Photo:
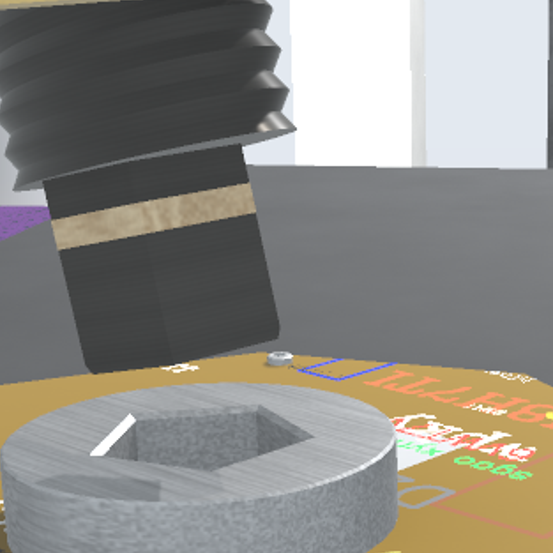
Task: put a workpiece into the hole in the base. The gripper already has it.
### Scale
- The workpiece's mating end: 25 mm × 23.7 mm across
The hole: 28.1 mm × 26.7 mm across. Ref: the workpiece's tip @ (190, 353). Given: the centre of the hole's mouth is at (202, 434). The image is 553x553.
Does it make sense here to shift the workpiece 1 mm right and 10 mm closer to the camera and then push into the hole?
No. That move goes the wrong way. Swing the workpiece's tail end 9° right and 10° closer to the camera, pivoting on its bottom. Roll it 11° counterclockwise, as seen from its tail end. Shift the workpiece 1 mm right and 10 mm farther from the camera. Then push it straight in.
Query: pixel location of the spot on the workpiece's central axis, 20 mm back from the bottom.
(155, 199)
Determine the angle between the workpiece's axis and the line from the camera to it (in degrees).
85
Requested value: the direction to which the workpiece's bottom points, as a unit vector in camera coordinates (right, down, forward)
[0.18, 0.97, 0.16]
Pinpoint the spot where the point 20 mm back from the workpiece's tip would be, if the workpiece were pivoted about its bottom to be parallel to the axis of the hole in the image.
(180, 198)
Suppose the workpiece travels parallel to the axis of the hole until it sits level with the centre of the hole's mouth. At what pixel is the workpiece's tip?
(196, 458)
